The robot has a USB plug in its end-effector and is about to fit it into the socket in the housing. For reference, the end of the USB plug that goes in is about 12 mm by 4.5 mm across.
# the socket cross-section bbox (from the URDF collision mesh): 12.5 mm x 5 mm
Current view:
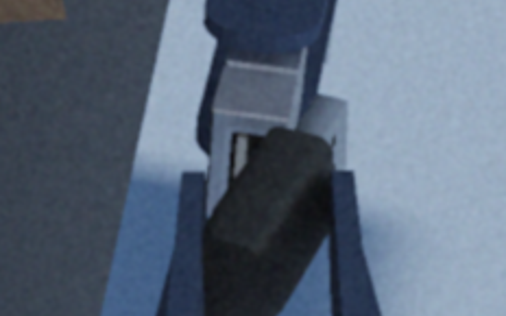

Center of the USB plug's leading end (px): (332, 130)
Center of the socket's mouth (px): (245, 169)
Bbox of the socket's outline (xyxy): [225, 130, 265, 206]
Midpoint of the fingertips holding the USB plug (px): (268, 201)
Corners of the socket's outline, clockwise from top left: (231, 130), (265, 135), (258, 206), (225, 202)
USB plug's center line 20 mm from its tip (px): (277, 214)
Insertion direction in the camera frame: [0.12, -0.52, 0.85]
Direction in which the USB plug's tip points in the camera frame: [0.39, -0.55, 0.74]
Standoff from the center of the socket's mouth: 1.6 mm
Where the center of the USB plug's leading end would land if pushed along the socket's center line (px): (333, 124)
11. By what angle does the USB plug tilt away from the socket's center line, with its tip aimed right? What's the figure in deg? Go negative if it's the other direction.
16
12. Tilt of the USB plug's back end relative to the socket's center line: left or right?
Left
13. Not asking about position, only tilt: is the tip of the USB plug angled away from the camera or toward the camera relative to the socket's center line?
Toward
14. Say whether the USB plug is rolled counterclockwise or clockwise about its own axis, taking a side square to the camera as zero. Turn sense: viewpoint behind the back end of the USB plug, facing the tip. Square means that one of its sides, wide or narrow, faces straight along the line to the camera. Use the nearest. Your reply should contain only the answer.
Counterclockwise
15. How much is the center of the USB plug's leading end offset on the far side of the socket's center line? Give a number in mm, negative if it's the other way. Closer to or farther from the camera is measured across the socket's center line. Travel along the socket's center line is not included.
-10.3
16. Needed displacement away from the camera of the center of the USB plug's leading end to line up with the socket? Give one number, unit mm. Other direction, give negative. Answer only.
10.3
